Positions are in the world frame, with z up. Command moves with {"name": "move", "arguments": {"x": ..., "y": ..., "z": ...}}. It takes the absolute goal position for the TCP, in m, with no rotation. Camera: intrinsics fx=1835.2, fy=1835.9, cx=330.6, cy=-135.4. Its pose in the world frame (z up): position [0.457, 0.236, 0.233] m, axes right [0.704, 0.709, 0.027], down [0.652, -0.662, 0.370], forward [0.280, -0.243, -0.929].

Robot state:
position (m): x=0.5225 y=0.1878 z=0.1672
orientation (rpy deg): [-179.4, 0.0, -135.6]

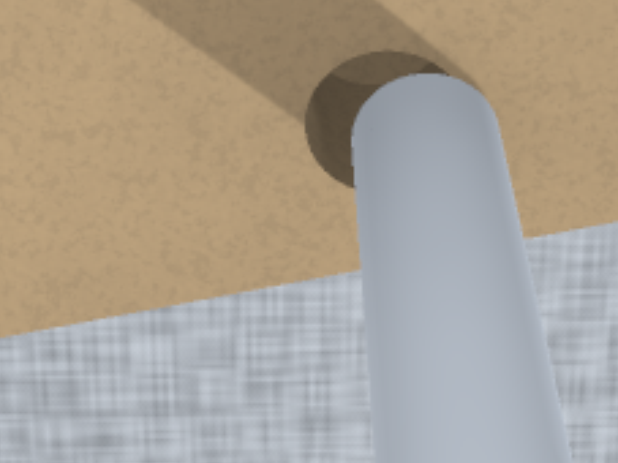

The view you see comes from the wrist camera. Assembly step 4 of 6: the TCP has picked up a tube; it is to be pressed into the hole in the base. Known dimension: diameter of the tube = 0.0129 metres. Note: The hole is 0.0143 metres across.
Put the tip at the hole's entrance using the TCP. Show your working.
Now at x=0.5225 y=0.1878 z=0.1672
Move by x=-0.0027 y=-0.0020 z=-0.0018
x: 0.5225 - 0.0027 = 0.5198
y: 0.1878 - 0.0020 = 0.1858
z: 0.1672 - 0.0018 = 0.1654
Answer: {"name": "move", "arguments": {"x": 0.5198, "y": 0.1858, "z": 0.1654}}

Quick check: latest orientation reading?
[-179.4, 0.0, -135.6]
